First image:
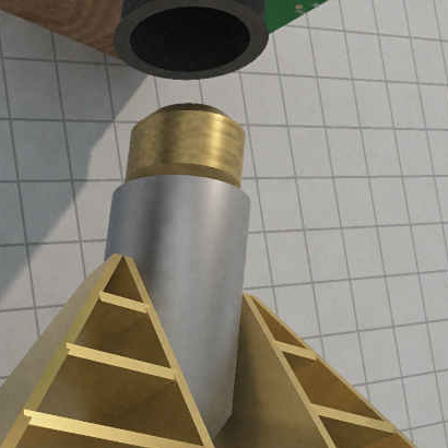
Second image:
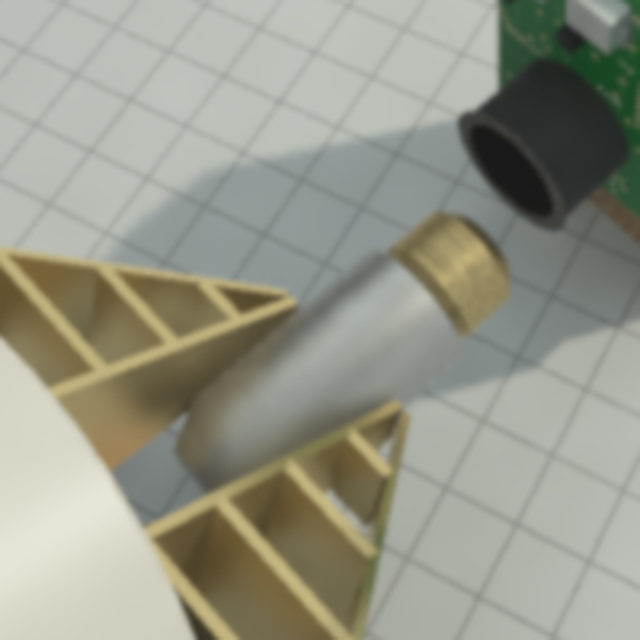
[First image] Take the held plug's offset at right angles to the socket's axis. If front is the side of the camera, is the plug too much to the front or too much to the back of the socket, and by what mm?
Too much to the back, 5.7 mm.
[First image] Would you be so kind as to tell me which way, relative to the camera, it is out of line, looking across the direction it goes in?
Away from the camera
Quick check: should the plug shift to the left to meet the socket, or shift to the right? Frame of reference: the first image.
It should shift to the left.
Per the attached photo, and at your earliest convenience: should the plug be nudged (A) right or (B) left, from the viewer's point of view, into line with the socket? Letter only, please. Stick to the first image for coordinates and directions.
B
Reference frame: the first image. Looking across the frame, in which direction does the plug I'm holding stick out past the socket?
To the right.
